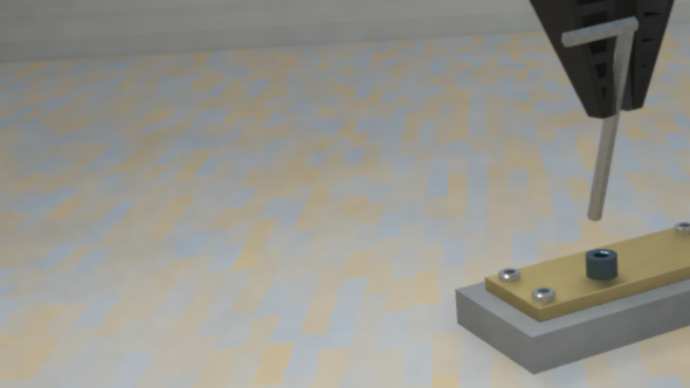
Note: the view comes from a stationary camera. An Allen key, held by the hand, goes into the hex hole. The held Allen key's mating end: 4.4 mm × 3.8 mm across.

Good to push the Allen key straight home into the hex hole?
Not yet. Tilt the Allen key's rear end 10° left and 14° away from the camera, pivoting on its tip. Twist it 7° clockwise, as seen from its rear end. Shift the Allen key 1.7 mm right. Then push it straight in.
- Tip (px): (594, 218)
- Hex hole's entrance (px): (601, 254)
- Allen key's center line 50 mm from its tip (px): (620, 66)
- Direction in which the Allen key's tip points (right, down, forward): [-0.09, 0.88, 0.46]
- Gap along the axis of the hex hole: 11.4 mm
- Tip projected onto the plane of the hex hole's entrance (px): (595, 254)
